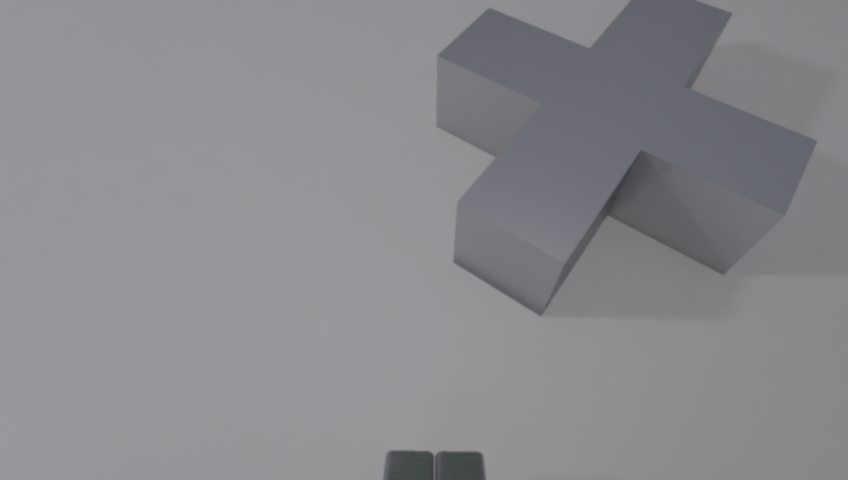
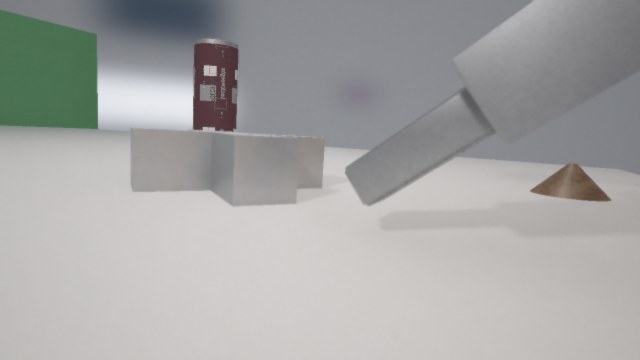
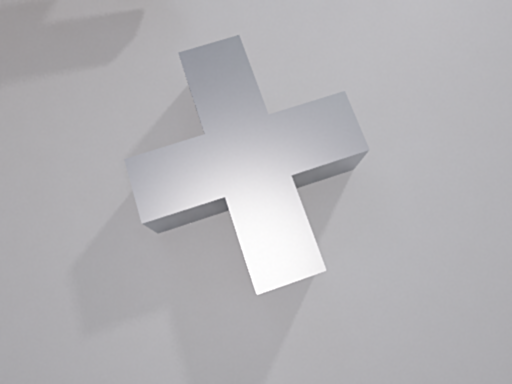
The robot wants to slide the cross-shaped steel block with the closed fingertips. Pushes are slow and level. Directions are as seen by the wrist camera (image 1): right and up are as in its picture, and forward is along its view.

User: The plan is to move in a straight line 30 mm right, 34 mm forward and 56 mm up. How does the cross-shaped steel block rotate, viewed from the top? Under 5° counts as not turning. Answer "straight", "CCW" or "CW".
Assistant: straight
